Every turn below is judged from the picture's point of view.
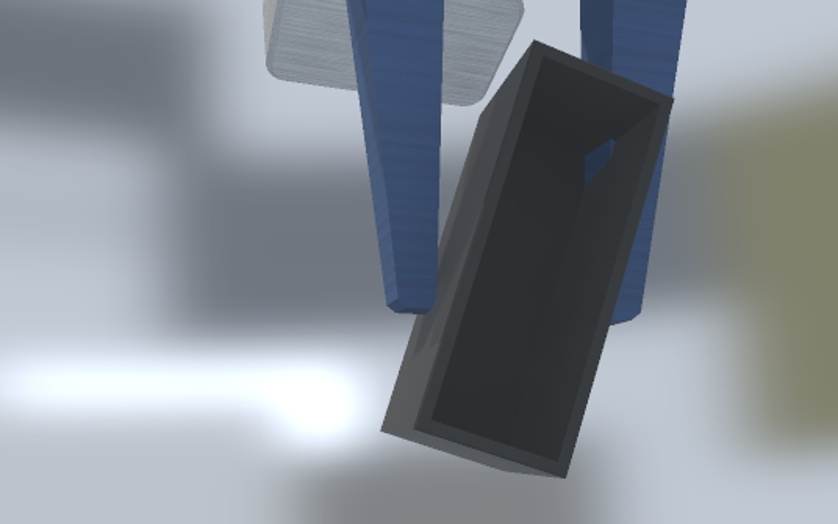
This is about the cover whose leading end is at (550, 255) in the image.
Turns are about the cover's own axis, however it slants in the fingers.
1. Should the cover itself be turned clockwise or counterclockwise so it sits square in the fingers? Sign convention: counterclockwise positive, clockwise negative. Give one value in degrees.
+17
